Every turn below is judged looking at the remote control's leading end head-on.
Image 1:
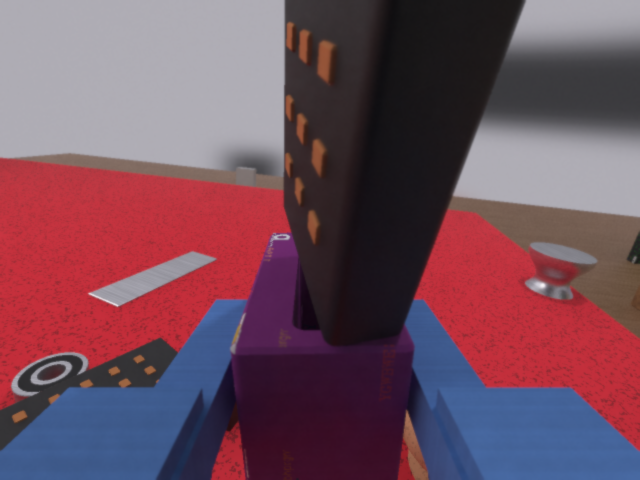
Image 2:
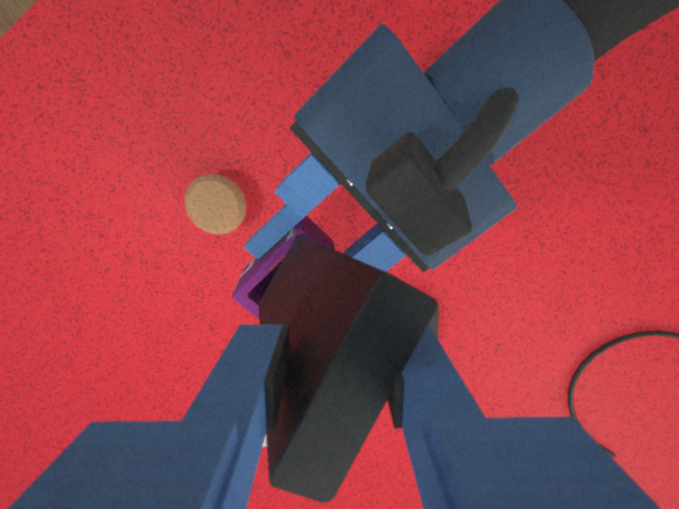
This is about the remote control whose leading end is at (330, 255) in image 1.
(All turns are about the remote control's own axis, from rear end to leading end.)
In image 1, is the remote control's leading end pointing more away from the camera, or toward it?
Away
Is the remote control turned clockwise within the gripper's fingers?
No
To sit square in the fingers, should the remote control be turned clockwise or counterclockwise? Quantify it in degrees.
Clockwise, 30°
